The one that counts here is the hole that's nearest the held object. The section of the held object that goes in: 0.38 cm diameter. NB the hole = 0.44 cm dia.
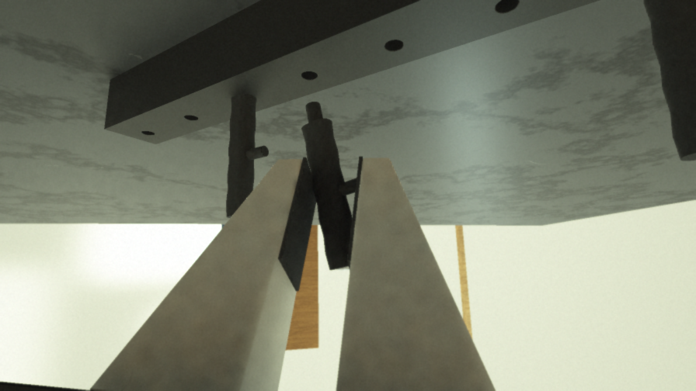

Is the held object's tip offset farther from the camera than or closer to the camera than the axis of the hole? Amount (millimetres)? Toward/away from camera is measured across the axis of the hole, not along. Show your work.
Tip at (312, 105), hole at (309, 75)
Gap along the axis ≈ 9.6 mm
Pushed straight in, it lands at (312, 70)
Its miss has a component of 5.4 px closer to the camera
Scale that way ≈ 2.03 px/mm
Offset = 5.4 / 2.03 = 2.7 mm
Answer: closer, 2.7 mm
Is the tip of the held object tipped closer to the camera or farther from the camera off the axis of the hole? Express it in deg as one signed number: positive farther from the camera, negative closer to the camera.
2
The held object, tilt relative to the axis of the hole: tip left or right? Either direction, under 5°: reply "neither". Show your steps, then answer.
Tip at (312, 105)
30 mm back along its center line: (335, 219)
If it were straight, that would be at (313, 222)
The difference has a component of 22.3 px right
At about 4.25 px/mm, that's 22.3 / 4.25 = 5.2 mm
Its back end leans asin(5.2 / 30) = 10° that way, so its tip points left
Answer: left
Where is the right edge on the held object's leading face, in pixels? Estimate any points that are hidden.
(320, 104)
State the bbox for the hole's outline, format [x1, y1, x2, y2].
[301, 71, 317, 80]
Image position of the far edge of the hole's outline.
(309, 80)
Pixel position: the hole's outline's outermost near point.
(309, 71)
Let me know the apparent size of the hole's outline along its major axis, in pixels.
16 px
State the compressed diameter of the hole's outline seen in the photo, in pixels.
9 px
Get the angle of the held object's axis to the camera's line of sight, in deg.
63°
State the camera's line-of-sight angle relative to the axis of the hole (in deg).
60°
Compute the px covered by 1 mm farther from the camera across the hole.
2.0
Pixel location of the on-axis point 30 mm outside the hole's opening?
(309, 185)
